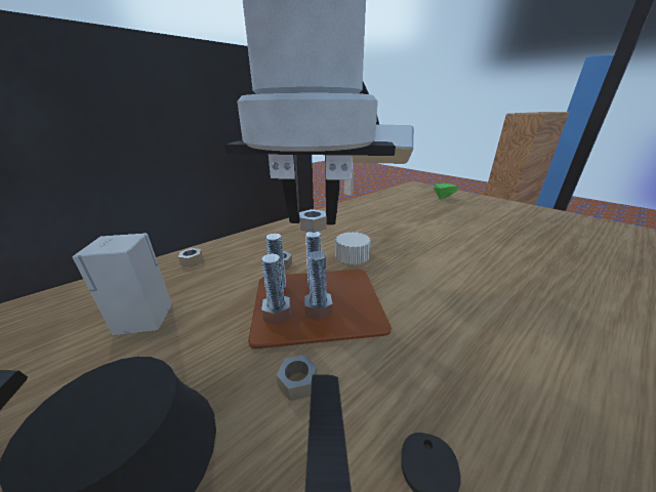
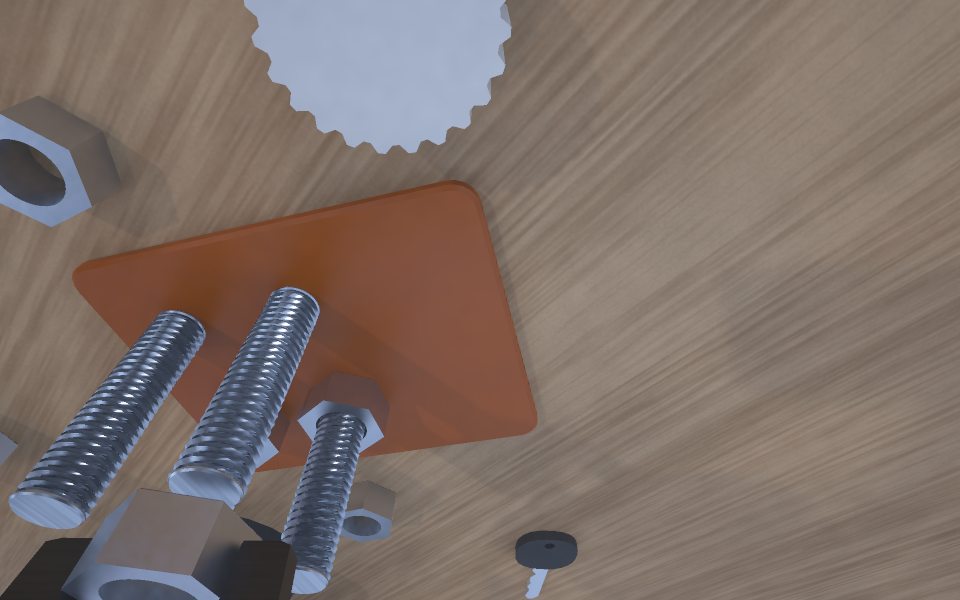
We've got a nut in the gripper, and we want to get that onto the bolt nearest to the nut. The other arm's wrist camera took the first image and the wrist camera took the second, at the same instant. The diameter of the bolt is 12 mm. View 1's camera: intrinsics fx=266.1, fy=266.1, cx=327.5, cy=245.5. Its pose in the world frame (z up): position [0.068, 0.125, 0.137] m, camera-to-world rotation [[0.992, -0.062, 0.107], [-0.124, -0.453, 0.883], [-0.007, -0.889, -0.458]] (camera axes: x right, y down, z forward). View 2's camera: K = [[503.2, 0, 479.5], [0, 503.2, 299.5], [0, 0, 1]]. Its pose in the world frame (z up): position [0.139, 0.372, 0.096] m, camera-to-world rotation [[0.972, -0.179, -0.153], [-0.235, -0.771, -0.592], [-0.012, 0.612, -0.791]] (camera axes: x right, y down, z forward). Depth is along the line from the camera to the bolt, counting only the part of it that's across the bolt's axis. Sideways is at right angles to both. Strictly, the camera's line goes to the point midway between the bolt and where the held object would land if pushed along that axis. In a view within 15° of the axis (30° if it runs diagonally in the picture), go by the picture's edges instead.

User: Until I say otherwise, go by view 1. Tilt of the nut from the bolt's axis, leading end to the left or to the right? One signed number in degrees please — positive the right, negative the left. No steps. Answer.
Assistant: 0.0
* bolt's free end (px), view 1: (313, 234)
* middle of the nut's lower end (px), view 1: (312, 226)
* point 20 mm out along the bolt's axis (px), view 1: (312, 209)
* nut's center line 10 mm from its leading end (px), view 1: (312, 214)
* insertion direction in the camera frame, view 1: [0.01, 0.89, 0.46]
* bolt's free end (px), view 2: (204, 491)
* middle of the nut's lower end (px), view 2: (187, 527)
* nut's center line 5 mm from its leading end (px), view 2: (170, 561)
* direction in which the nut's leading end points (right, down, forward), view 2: [0.01, -0.61, 0.79]
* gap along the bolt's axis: 6.0 mm
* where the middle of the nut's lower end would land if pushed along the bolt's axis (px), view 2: (204, 491)
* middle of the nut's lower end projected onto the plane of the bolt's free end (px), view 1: (313, 234)
